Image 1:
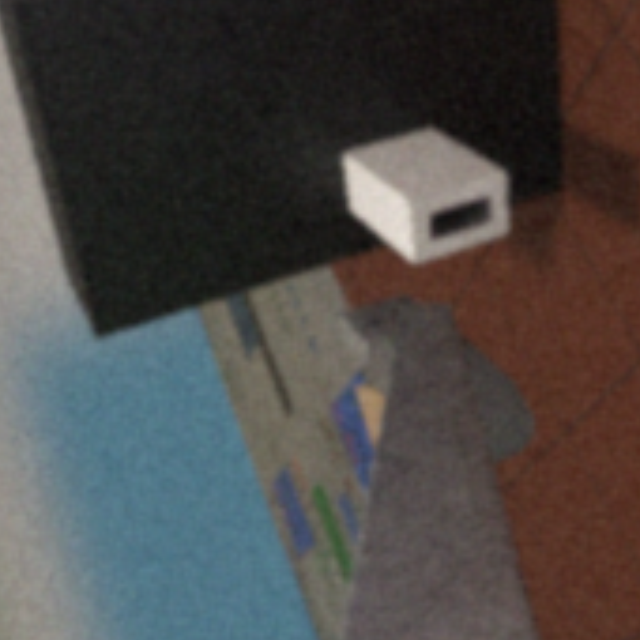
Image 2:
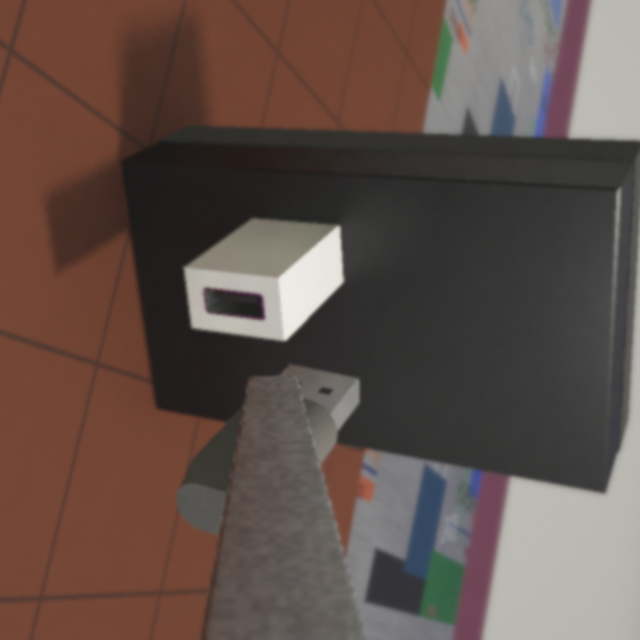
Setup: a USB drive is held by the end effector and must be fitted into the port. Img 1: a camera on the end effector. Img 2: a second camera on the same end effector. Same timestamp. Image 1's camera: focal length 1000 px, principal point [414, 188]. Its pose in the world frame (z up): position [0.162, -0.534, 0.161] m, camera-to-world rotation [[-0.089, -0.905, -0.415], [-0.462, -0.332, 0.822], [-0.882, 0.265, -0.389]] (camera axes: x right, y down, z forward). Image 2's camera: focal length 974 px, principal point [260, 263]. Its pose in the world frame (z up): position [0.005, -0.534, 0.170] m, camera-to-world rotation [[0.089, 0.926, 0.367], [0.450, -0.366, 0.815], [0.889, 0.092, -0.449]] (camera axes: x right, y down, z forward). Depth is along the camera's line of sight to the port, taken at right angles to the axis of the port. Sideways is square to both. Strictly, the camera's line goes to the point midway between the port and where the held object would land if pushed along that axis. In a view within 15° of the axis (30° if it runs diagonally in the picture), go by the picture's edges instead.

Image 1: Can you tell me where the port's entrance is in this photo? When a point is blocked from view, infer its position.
[460, 217]
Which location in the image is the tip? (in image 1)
[374, 314]
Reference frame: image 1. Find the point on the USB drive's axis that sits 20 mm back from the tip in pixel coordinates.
[435, 377]
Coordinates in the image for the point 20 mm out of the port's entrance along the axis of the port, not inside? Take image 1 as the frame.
[519, 260]
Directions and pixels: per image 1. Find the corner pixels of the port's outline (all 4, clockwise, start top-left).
[430, 215], [488, 197], [489, 220], [432, 238]
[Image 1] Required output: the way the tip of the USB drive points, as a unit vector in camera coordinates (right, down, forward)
[-0.46, -0.33, 0.82]
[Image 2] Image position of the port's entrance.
[233, 303]
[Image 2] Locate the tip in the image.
[324, 383]
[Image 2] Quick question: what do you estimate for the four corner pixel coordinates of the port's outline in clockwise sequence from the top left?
[204, 288], [261, 295], [263, 318], [207, 311]
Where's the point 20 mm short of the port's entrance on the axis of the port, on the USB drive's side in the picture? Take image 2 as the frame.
[179, 349]
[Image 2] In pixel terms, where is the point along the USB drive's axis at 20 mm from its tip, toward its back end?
[269, 448]
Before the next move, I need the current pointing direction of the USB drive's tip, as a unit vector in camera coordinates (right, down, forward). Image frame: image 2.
[0.45, -0.37, 0.81]
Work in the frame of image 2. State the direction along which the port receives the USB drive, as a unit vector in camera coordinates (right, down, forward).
[0.45, -0.37, 0.81]
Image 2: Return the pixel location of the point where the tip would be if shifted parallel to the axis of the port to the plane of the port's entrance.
[373, 325]
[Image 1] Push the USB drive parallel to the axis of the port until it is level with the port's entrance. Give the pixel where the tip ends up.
[319, 259]
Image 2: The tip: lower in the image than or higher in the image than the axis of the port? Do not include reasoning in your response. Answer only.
lower
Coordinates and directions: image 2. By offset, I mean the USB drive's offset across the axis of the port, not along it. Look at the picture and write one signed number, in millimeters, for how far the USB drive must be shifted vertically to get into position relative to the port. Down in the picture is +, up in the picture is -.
-21 mm
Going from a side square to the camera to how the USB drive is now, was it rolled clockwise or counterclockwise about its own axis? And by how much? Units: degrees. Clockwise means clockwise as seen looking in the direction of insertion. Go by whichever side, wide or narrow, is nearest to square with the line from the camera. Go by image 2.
35° counterclockwise
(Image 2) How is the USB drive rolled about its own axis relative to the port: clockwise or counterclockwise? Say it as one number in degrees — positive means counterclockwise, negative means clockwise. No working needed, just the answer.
-3
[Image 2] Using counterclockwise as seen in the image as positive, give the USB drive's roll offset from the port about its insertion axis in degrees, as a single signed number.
-3
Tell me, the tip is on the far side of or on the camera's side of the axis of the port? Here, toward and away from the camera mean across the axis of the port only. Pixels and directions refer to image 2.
camera's side
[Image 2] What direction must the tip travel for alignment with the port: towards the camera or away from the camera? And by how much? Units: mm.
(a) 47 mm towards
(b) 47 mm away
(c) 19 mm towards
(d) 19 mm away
d
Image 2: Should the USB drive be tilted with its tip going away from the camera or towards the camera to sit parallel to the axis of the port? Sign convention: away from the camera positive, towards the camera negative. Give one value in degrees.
0
